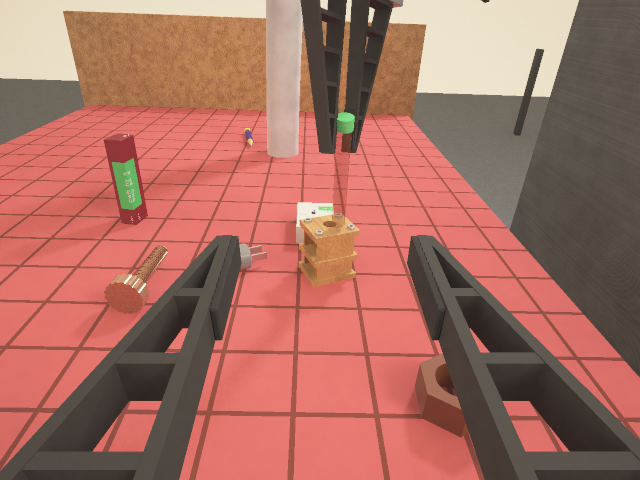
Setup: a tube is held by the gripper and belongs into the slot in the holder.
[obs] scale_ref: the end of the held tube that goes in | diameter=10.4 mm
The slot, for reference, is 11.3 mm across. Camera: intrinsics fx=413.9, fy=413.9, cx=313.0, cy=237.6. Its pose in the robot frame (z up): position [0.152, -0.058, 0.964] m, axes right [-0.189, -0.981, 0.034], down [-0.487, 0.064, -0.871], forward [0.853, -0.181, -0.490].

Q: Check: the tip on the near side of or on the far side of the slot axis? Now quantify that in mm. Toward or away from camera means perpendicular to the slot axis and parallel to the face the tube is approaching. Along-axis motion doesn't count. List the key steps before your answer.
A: Tip at [338, 223], slot at [329, 223]
Gap along the axis ≈ 2.9 mm
Pushed straight in, it lands at [337, 227]
Its miss has a component of 2.7 px to the near side
Scale that way ≈ 0.57 px/mm
Offset = 2.7 / 0.57 = 4.7 mm
Final answer: near side, 4.7 mm

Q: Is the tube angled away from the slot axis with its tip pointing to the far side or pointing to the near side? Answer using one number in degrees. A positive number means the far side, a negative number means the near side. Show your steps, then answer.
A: If it were straight, the tube would be seen about 63° from end-on
It's seen about 49° from end-on
Its rear end leans 63 - 49 = 14° to the near side, so its tip points to the far side
Final answer: 14

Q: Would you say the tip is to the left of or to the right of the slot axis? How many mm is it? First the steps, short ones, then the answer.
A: Tip at [338, 223], slot at [329, 223]
Gap along the axis ≈ 2.9 mm
Pushed straight in, it lands at [337, 227]
Its miss has a component of 8.3 px right
Scale that way ≈ 1.23 px/mm
Offset = 8.3 / 1.23 = 6.7 mm
Final answer: right, 6.7 mm

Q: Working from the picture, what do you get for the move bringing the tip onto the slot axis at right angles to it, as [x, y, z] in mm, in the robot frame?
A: [6.3, 5.3, 0.0]

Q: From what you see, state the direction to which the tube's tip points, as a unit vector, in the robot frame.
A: [0.23, -0.07, -0.97]

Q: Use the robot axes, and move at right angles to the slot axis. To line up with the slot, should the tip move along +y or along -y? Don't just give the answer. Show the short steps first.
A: Move right ≈ -6.8 mm, along [-0.26, -0.97, 0.00]
Move to the far side ≈ 4.7 mm, along [0.97, -0.26, 0.00]
y: -6.8 × -0.97 + 4.7 × -0.26 = 5.4 mm
Final answer: +y

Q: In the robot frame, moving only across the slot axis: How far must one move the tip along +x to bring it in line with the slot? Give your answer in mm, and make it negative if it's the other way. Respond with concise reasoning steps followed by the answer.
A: Move right ≈ -6.8 mm, along [-0.26, -0.97, 0.00]
Move to the far side ≈ 4.7 mm, along [0.97, -0.26, 0.00]
x: -6.8 × -0.26 + 4.7 × 0.97 = 6.3 mm
Final answer: 6.3

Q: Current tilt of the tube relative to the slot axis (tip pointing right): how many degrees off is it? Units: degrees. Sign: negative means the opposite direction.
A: 0
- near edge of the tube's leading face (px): [338, 227]
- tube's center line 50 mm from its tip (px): [341, 172]
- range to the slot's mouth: 34.1 cm
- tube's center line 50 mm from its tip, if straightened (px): [342, 164]
